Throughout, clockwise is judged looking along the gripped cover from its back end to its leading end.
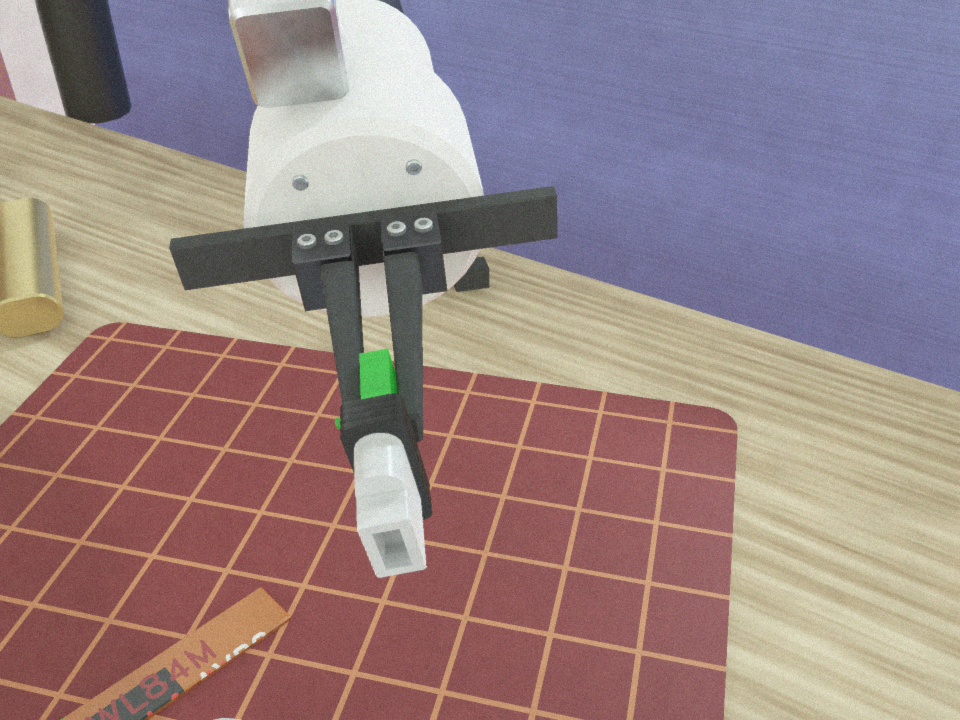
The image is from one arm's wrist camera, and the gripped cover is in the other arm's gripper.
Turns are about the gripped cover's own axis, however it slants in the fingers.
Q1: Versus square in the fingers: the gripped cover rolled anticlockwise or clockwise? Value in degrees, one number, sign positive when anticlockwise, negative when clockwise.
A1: -5

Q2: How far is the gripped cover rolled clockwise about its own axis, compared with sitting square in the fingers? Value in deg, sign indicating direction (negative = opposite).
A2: 5
